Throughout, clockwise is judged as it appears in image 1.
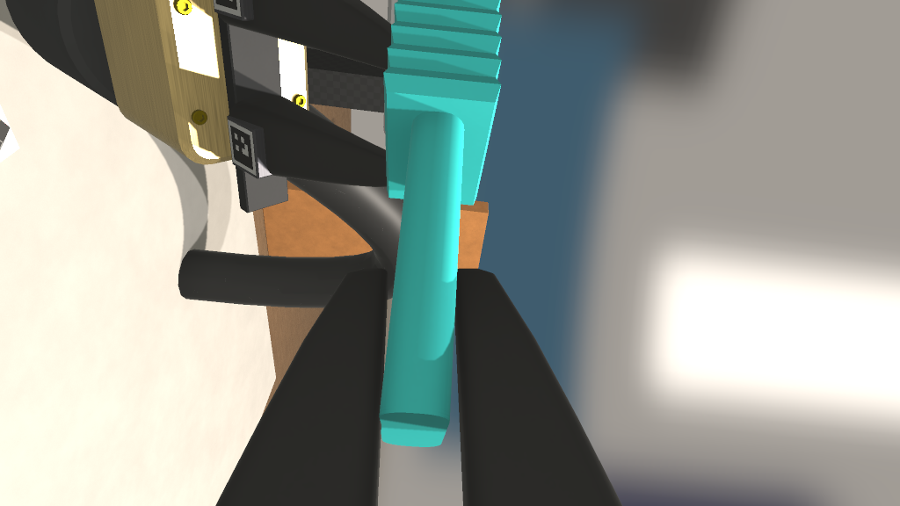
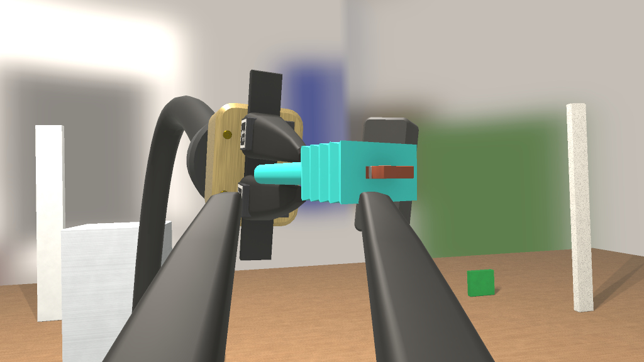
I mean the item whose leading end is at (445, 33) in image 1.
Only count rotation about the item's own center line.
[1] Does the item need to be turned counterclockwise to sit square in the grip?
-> yes

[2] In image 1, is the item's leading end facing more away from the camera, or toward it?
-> away
